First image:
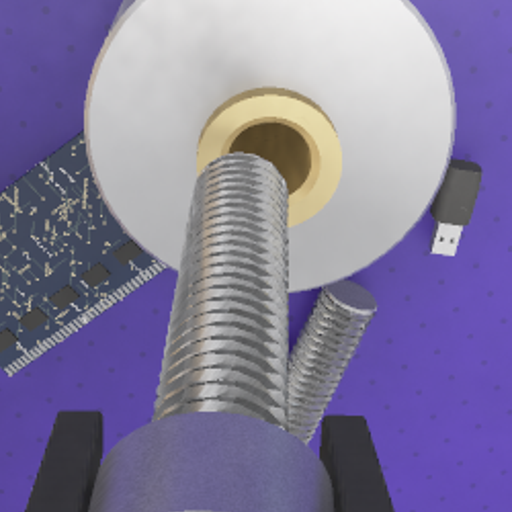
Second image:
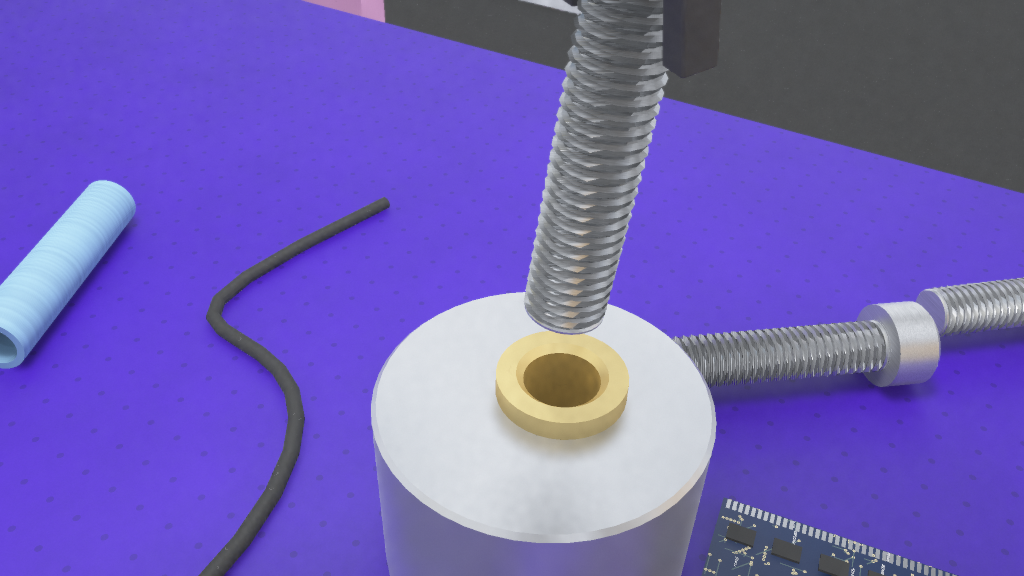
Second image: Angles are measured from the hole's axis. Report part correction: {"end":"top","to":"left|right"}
{"end":"top","to":"left"}
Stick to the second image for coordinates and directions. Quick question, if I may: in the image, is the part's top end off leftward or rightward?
It is off 6° rightward.
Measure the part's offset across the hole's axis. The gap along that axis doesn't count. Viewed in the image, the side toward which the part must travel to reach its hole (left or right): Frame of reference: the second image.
Right
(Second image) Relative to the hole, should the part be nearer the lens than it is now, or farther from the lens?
Farther
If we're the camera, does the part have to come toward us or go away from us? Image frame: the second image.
away from us
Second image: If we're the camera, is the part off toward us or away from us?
toward us
